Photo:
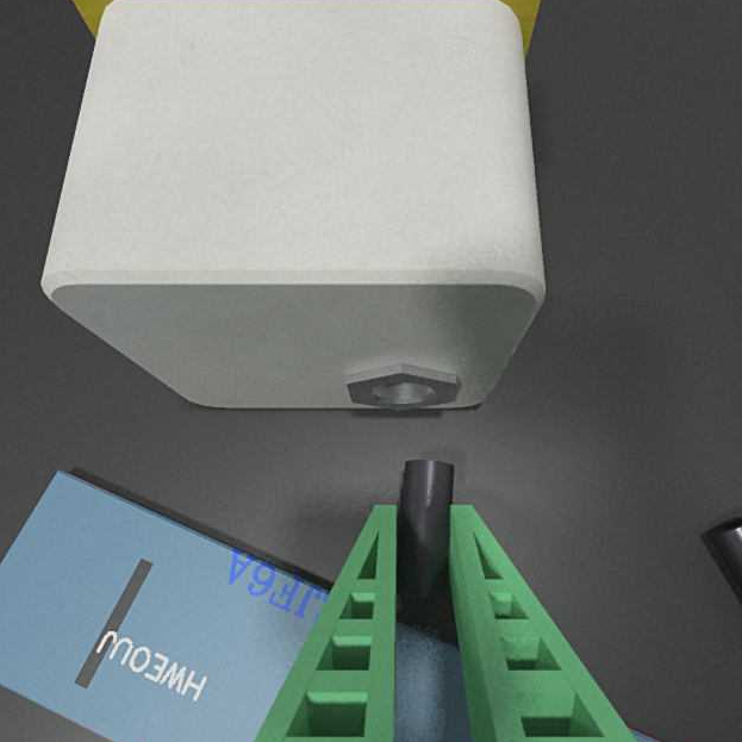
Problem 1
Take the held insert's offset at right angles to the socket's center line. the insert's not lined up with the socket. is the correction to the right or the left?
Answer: to the left
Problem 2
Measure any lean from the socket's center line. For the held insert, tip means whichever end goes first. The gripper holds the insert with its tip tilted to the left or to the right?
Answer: The tip is tilted to the right.
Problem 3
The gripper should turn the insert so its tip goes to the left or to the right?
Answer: So the tip goes to the left.
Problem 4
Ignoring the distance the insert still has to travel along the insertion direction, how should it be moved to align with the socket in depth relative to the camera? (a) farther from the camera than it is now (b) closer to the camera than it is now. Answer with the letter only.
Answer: b
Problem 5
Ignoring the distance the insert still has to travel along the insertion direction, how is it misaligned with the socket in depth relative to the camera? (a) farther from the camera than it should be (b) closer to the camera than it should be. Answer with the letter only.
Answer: a
